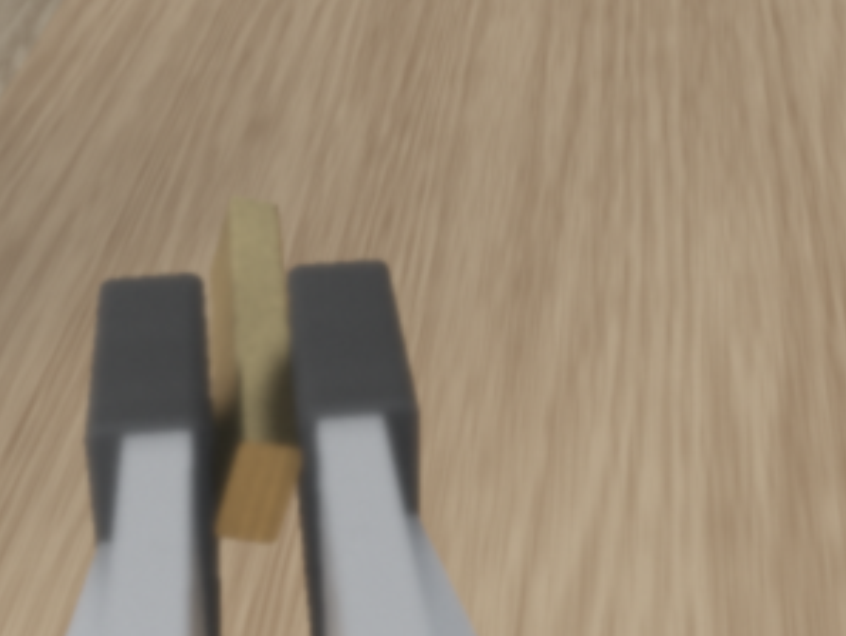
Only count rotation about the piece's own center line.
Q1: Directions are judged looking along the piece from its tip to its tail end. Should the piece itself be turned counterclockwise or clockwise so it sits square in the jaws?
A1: Clockwise

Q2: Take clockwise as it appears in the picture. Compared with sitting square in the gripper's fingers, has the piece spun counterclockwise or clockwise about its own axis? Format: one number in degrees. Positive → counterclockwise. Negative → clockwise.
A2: -17
